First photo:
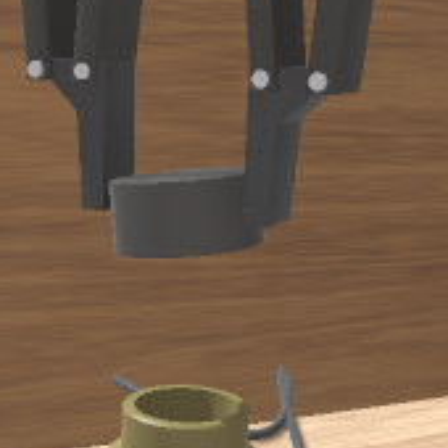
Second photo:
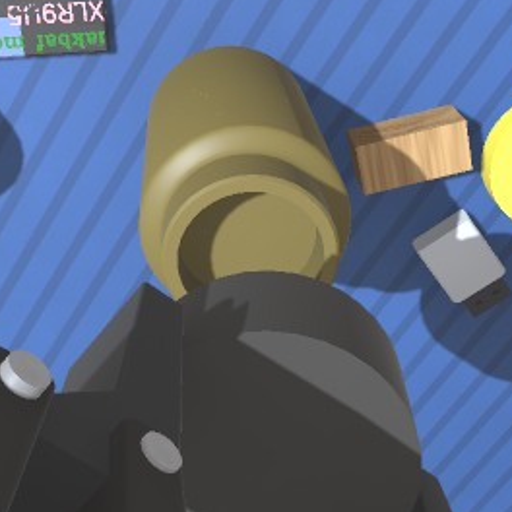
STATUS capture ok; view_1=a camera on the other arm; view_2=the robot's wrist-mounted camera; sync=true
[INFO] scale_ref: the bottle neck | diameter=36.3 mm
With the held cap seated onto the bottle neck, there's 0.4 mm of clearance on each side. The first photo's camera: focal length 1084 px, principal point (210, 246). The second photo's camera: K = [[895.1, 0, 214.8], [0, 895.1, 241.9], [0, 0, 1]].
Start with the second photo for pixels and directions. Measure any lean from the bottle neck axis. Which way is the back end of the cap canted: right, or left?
It's canted left.
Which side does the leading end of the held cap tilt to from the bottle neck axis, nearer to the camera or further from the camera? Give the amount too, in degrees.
further, 5°
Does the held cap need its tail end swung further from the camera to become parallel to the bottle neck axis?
yes
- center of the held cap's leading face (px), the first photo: (190, 246)
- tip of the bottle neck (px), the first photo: (186, 404)
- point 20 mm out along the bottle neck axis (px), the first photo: (189, 336)
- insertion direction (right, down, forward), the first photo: [-0.05, 0.98, 0.19]
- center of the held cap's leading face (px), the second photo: (267, 393)
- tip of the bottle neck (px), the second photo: (250, 260)
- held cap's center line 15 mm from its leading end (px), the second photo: (265, 449)
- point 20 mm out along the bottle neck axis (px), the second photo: (259, 309)
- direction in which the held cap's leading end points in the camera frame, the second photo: [0.07, -0.36, 0.93]
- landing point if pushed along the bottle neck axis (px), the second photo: (246, 259)
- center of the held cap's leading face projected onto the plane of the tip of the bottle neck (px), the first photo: (183, 404)
